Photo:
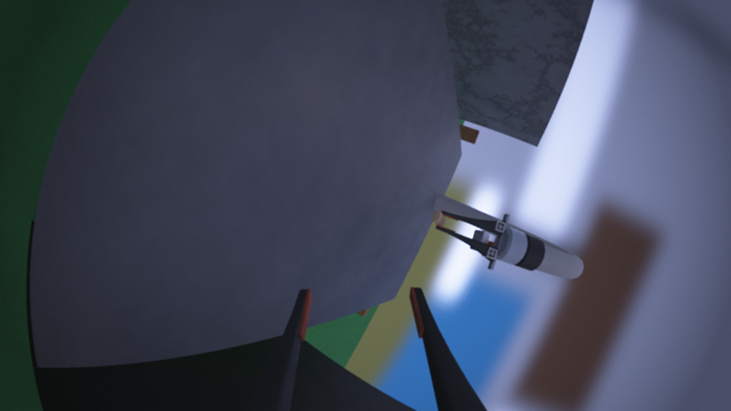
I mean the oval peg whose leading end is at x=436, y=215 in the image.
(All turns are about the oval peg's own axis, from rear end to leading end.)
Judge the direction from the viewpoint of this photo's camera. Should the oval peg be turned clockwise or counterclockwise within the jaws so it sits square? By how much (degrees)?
13° counterclockwise
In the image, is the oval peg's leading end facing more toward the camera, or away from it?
Toward
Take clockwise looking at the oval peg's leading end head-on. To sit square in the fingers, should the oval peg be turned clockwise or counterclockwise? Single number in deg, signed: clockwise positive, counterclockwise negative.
-13
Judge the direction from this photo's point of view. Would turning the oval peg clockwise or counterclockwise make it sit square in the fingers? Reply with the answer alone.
Counterclockwise
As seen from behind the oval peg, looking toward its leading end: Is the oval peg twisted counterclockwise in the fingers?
Yes
